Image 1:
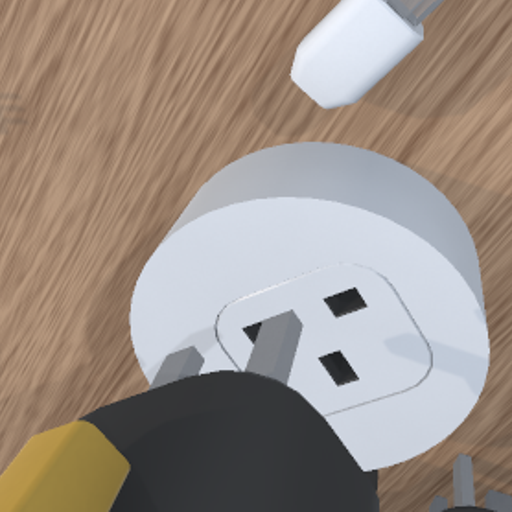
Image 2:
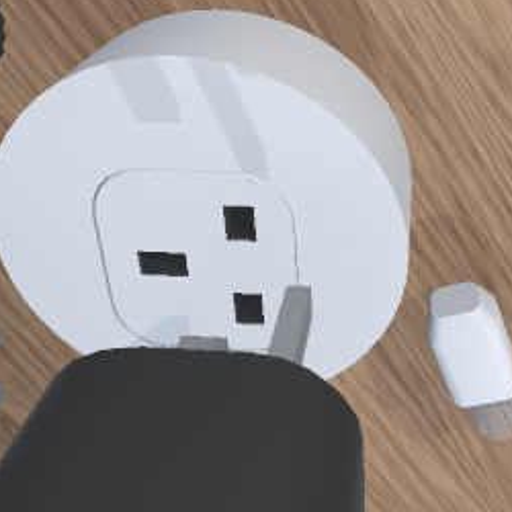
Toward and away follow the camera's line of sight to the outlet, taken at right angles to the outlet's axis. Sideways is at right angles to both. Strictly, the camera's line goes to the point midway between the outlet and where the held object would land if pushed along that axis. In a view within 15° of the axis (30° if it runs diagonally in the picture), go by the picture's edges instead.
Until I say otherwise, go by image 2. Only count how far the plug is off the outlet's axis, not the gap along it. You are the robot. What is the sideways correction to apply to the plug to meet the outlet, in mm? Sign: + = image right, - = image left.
-14 mm
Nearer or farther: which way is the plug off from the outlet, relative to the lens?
Nearer
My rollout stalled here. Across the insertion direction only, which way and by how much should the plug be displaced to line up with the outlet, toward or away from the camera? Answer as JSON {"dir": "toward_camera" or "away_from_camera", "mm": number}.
{"dir": "away_from_camera", "mm": 7}
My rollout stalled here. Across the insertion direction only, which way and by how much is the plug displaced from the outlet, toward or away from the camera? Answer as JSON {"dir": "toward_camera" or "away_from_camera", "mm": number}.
{"dir": "toward_camera", "mm": 7}
